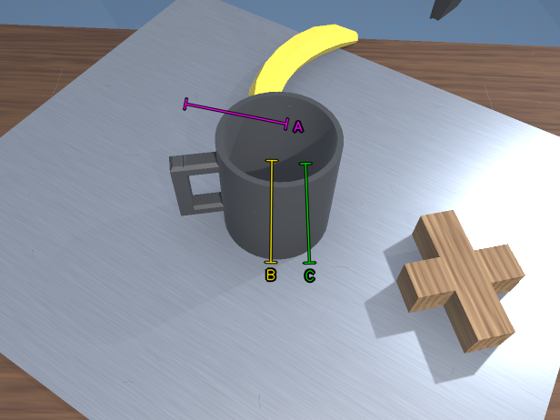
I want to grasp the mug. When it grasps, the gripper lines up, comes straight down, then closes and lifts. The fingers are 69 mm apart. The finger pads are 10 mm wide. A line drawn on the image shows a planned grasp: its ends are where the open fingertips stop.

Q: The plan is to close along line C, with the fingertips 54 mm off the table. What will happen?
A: It's held firmly, and lifts cleanly.
